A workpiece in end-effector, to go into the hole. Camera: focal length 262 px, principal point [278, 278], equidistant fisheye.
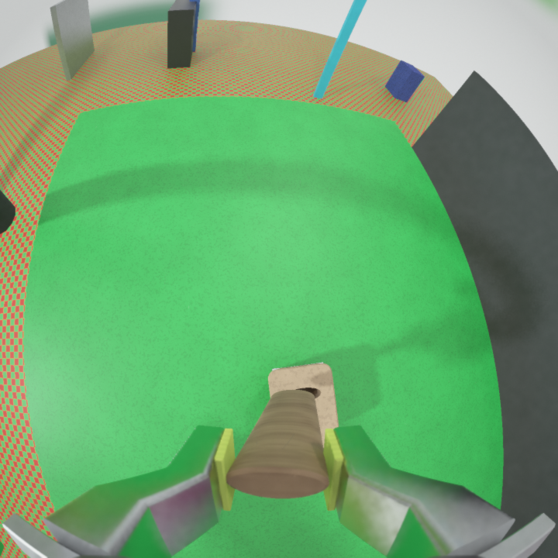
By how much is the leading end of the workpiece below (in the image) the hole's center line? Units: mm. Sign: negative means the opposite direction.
-3.3

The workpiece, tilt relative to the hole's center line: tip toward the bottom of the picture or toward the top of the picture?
Up

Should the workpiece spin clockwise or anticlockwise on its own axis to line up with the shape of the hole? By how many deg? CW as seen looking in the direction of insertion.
Anticlockwise, 7°

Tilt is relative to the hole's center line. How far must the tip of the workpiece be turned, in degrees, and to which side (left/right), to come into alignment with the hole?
2 degrees, left

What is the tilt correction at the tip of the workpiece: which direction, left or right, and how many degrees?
Left, 2°

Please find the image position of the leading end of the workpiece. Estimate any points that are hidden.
[293, 397]

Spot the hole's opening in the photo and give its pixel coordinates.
[303, 394]

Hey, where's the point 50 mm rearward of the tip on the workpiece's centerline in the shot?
[288, 420]

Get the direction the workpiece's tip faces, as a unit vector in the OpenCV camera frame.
[0.09, 0.22, 0.97]

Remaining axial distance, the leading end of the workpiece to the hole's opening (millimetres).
Can't tell exactly when looking along the axis: probably 33 to 56 mm. A side view would settle it.

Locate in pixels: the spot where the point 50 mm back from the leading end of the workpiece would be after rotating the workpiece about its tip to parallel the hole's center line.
[292, 409]

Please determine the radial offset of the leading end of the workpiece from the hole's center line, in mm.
8.9 mm
